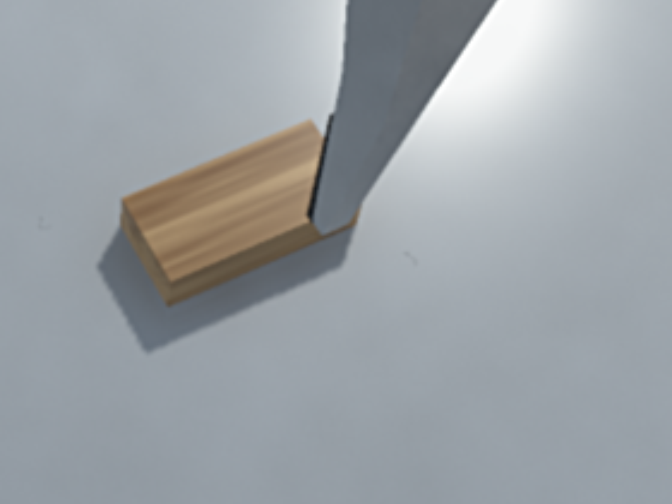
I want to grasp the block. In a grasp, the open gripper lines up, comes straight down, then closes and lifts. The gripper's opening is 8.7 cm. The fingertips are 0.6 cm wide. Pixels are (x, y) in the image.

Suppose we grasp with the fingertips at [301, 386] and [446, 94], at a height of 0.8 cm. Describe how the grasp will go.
The fingers miss it, and close on air.
